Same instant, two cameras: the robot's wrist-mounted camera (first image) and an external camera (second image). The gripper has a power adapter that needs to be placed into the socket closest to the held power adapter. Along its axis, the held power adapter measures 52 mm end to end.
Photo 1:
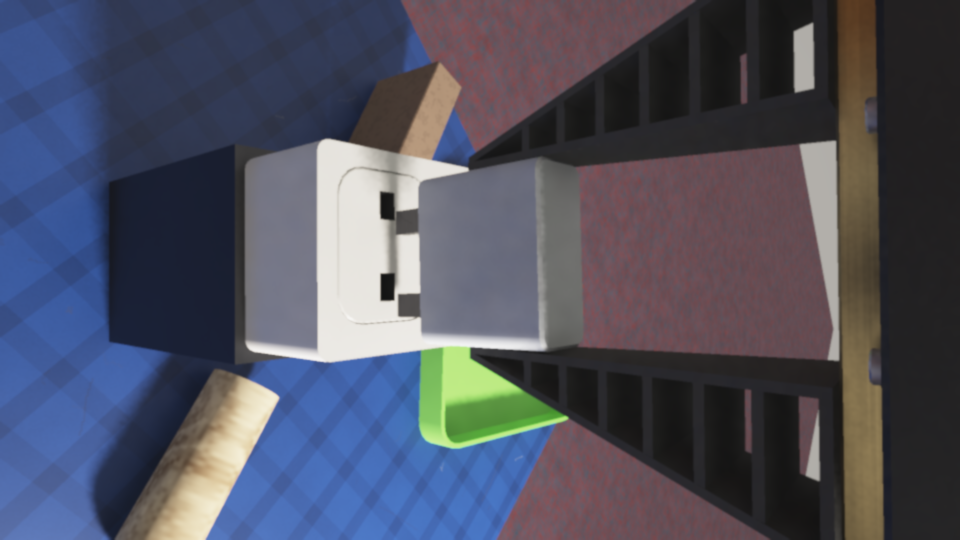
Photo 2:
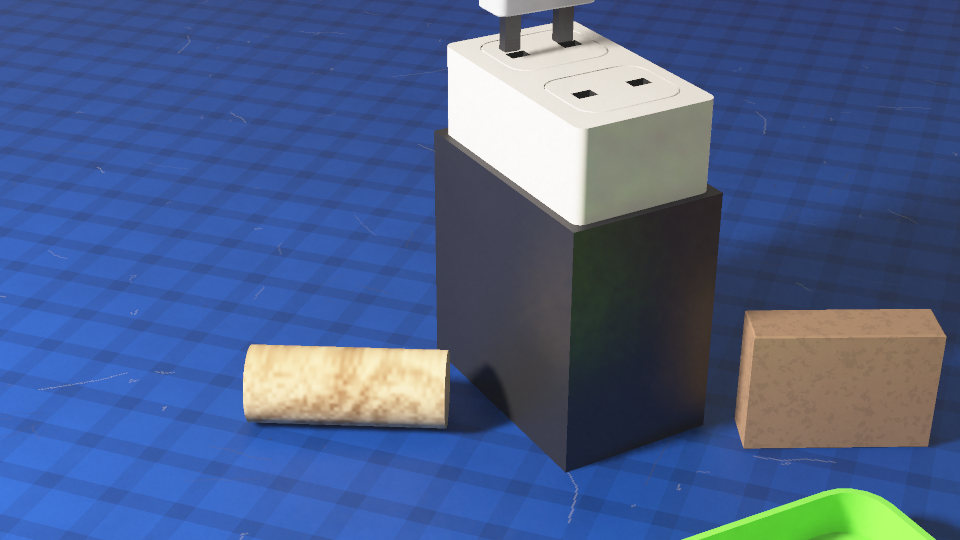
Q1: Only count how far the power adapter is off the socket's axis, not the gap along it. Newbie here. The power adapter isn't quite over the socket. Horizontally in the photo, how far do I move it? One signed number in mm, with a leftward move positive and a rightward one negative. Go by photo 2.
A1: -2.9 mm
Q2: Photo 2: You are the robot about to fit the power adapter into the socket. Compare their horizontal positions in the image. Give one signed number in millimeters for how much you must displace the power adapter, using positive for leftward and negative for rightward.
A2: -2.9 mm
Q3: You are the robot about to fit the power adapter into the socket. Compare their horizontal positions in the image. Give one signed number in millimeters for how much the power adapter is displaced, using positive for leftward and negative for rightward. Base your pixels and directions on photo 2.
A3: +2.9 mm
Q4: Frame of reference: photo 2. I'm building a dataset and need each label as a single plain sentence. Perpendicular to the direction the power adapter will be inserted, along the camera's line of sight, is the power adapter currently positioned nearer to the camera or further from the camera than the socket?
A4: It is positioned nearer to the camera.
